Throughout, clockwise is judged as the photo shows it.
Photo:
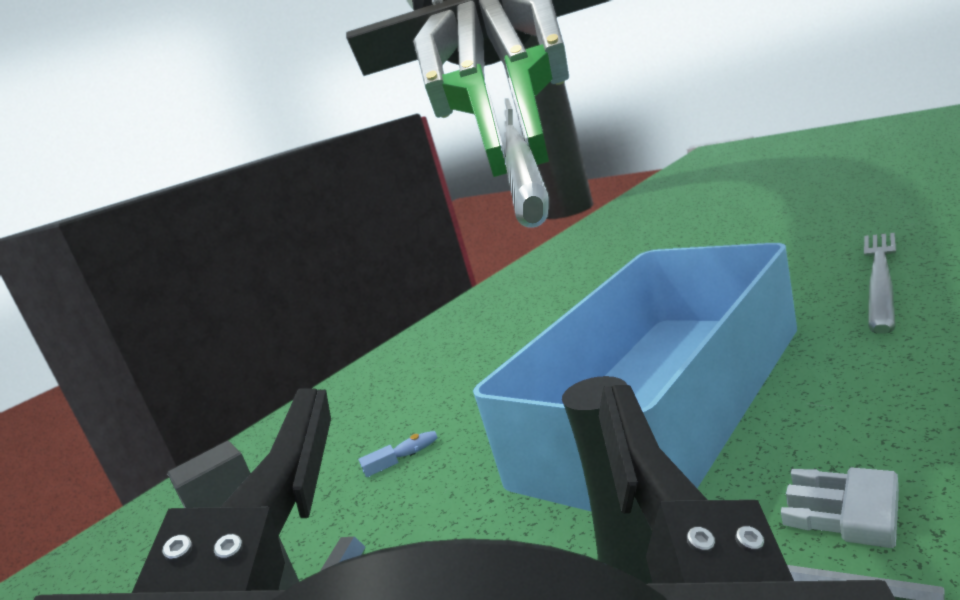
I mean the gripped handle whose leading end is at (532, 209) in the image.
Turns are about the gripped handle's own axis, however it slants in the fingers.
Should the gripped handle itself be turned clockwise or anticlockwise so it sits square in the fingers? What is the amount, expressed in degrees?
Anticlockwise, 15 degrees

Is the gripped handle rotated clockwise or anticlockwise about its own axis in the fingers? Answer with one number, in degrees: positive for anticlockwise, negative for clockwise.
-15
